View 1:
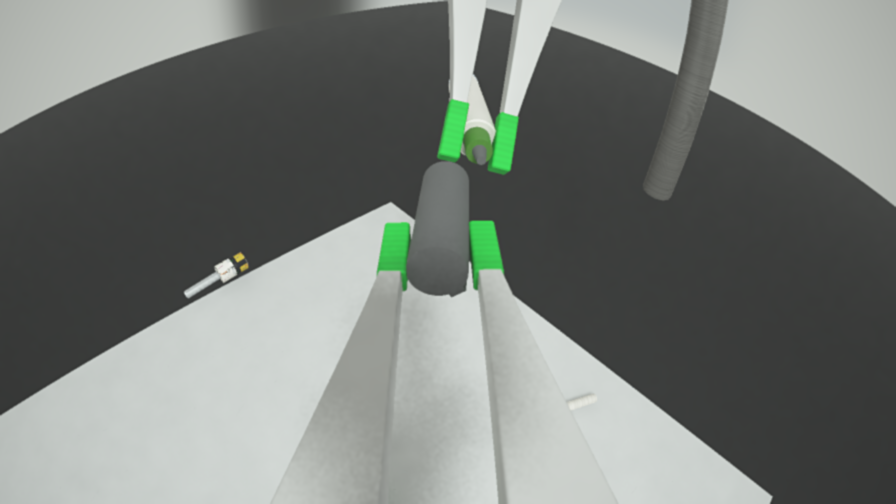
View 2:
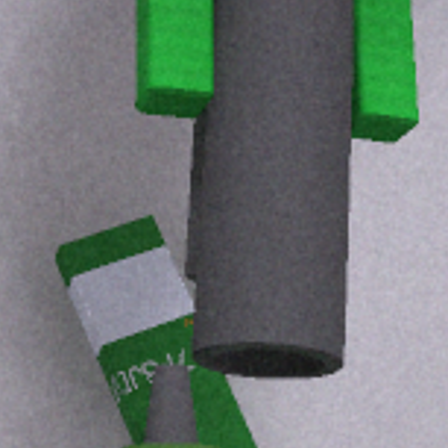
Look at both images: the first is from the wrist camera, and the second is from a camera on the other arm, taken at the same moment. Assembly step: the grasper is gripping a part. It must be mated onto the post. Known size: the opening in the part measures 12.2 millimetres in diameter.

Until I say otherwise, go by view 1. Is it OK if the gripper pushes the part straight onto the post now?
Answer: Not yet. Tilt the part's back end 4° right, pivoting on its leading end. Move the part 13.1 mm right and 5.2 mm closer to the camera. Then slide it straight on.
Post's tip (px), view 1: (481, 160)
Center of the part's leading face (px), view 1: (445, 181)
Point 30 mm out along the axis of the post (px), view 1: (491, 204)
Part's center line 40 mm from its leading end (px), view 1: (439, 250)
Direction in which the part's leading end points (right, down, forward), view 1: [0.06, -0.60, 0.80]
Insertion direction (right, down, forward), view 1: [-0.01, -0.60, 0.80]
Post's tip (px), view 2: (171, 367)
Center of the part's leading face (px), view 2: (267, 363)
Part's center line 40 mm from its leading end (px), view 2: (282, 20)
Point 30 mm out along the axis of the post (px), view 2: (171, 77)
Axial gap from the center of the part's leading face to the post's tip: 2.3 mm
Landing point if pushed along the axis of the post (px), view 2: (267, 385)
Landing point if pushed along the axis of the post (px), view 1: (445, 178)
